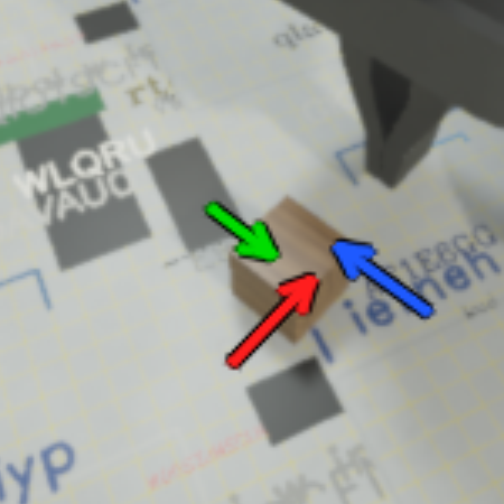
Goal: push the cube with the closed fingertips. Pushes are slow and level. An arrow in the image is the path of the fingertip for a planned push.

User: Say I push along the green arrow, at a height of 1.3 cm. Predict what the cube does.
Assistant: It slides along with almost no turn.

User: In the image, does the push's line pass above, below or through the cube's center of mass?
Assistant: Through it

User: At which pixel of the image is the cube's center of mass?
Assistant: (290, 269)

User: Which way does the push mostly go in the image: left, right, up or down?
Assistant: right

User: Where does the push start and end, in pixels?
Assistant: From (212, 208) to (271, 254)
